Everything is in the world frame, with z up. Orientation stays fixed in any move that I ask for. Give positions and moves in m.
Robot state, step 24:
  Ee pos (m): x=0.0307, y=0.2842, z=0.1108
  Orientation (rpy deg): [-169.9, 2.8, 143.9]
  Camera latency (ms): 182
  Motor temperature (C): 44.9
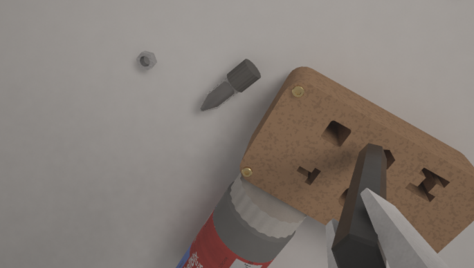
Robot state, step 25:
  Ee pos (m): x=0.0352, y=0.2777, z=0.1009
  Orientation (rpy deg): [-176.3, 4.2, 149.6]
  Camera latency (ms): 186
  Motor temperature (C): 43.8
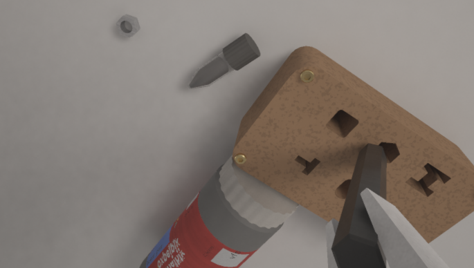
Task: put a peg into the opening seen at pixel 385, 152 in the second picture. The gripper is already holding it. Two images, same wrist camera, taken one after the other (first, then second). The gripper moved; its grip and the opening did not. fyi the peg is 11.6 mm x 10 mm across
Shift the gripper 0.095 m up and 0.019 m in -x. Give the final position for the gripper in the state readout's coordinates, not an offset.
x=0.0162, y=0.2777, z=0.1959
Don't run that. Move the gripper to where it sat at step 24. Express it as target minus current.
x=-0.0045, y=0.0065, z=0.0099
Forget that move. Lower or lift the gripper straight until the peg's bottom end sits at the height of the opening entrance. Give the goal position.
x=0.0352, y=0.2777, z=0.0989
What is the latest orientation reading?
[-176.3, 4.2, 149.6]
